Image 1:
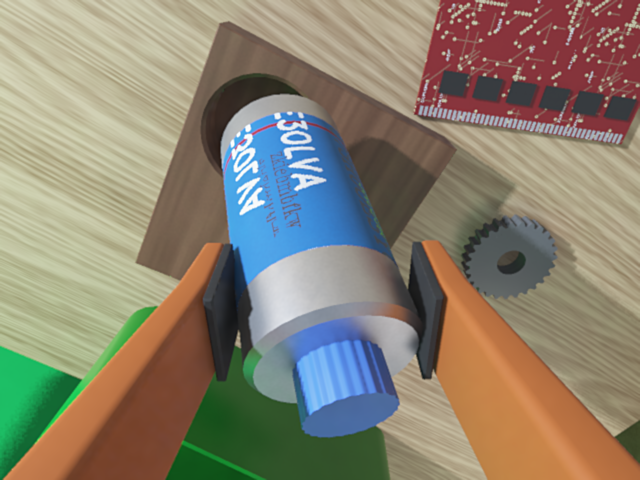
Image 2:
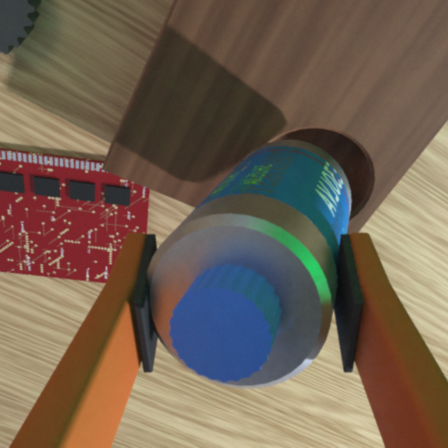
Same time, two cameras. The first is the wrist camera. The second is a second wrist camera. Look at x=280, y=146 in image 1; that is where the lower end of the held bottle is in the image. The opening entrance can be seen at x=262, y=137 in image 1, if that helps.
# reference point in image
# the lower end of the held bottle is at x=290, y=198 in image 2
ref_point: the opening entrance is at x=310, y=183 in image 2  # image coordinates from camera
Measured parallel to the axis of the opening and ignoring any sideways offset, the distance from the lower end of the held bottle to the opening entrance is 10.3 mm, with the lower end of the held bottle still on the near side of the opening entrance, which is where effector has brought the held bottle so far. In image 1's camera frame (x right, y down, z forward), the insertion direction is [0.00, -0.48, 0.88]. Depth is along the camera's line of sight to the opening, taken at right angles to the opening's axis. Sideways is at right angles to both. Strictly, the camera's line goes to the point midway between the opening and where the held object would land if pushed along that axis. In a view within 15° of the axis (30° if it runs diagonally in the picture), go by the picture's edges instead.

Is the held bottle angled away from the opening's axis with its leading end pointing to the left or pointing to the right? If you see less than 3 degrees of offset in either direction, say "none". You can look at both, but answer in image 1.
Left
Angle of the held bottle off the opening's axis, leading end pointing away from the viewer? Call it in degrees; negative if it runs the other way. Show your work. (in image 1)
Leading end at x=280, y=146
50 mm back along its center line: x=306, y=245
If it were straight, that would be at x=265, y=201
The difference has a component of 33.9 px away from the viewer
At about 3.26 px/mm, that's 33.9 / 3.26 = 10.4 mm
Its back end leans asin(10.4 / 50) = 12° that way, so its leading end points toward the viewer
Answer: -12
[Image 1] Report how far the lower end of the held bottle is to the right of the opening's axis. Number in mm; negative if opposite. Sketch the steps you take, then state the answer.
Leading end at x=280, y=146, opening at x=262, y=137
Gap along the axis ≈ 10.3 mm
Pushed straight in, it lands at x=282, y=138
Its miss has a component of 20.0 px to the right
Scale that way ≈ 2.65 px/mm
Offset = 20.0 / 2.65 = 7.5 mm
Answer: 7.5
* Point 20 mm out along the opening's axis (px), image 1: x=255, y=153
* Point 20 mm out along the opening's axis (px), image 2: x=315, y=215
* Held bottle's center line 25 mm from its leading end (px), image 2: x=278, y=220
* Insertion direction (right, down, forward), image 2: [0.00, -0.60, 0.80]
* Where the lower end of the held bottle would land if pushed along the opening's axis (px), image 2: x=288, y=182
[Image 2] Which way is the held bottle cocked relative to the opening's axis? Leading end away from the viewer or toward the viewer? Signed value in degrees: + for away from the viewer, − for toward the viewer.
20
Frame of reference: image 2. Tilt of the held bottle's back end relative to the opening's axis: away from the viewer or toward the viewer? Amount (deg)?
20 degrees toward
